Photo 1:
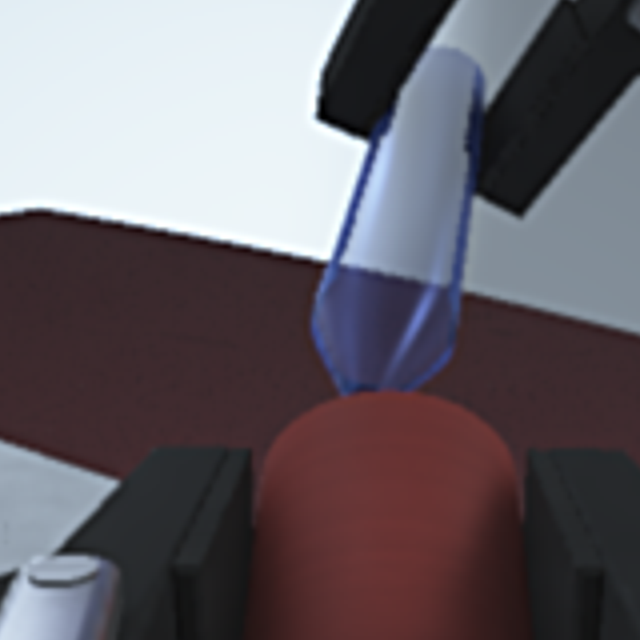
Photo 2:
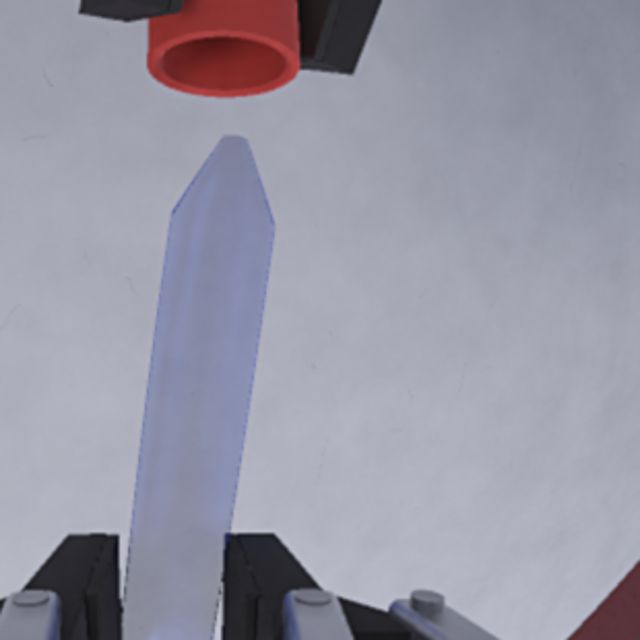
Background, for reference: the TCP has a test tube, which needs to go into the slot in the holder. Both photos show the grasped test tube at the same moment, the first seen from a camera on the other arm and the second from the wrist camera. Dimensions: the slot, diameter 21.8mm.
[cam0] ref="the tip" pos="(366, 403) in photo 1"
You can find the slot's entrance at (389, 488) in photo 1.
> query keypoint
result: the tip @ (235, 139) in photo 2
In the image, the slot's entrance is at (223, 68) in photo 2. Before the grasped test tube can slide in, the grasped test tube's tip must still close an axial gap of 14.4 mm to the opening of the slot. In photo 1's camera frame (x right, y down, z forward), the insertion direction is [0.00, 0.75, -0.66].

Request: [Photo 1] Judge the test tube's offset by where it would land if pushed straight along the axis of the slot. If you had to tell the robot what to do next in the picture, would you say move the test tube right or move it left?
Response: I'd say move it right.
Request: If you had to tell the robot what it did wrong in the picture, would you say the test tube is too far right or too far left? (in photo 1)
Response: I'd say it's too far left.
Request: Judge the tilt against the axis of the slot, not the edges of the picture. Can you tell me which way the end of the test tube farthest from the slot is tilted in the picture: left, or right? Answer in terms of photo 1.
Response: Right
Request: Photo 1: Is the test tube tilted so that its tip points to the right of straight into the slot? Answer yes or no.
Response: no
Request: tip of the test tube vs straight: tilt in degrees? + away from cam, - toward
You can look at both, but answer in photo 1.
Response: -4°
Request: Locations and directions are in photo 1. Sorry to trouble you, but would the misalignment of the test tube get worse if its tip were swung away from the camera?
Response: No
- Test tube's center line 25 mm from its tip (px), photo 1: (391, 292)
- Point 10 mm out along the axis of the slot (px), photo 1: (389, 425)
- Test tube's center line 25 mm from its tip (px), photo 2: (216, 269)
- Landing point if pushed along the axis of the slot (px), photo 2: (234, 72)
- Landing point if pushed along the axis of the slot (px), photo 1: (364, 491)
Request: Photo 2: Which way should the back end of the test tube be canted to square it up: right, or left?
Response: It should be canted right.
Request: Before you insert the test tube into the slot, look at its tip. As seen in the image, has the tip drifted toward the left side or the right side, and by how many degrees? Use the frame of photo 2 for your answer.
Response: The right side, 7 degrees
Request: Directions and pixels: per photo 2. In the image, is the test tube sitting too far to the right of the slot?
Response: Yes
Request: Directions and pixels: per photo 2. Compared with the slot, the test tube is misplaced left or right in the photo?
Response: Right
